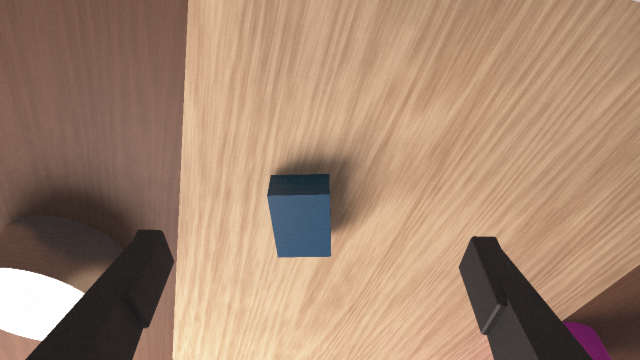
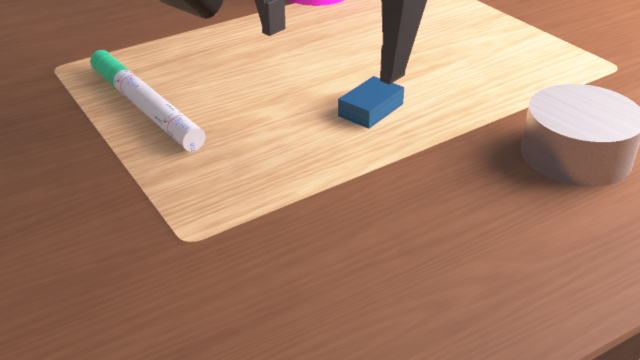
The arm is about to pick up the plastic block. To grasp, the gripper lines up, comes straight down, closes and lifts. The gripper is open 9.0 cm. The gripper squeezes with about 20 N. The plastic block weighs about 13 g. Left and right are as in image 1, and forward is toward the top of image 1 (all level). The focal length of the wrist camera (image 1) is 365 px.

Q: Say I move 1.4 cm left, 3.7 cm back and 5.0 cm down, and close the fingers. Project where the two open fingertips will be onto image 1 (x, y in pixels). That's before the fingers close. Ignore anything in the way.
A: (195, 214) and (384, 218)

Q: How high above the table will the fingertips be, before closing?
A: 0.3 cm

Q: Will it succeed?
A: Yes

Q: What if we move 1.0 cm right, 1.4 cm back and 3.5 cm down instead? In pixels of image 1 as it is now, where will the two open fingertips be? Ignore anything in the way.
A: (231, 201) and (454, 205)
